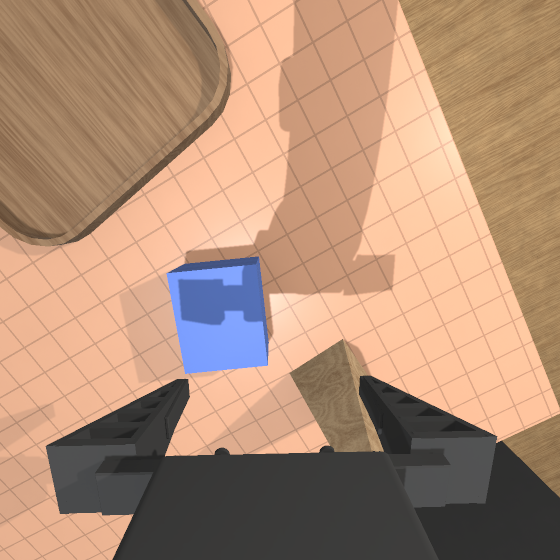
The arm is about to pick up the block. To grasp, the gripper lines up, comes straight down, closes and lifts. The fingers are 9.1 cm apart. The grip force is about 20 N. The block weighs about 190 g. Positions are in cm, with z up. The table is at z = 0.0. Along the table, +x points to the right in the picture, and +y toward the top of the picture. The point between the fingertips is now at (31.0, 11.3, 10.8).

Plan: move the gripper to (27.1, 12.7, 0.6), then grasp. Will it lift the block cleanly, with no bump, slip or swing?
Yes.

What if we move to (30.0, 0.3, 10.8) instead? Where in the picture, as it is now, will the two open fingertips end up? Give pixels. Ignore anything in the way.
(183, 548) and (331, 544)

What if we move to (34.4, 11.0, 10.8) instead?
(252, 391) and (420, 388)

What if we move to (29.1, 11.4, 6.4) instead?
(178, 349) and (312, 347)

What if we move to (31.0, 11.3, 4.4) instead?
(213, 338) and (334, 336)

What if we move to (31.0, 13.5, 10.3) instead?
(188, 346) and (359, 343)

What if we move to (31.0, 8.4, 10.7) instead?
(193, 433) and (355, 429)

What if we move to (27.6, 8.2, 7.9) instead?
(152, 404) and (291, 401)

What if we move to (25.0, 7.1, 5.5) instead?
(131, 398) and (255, 396)
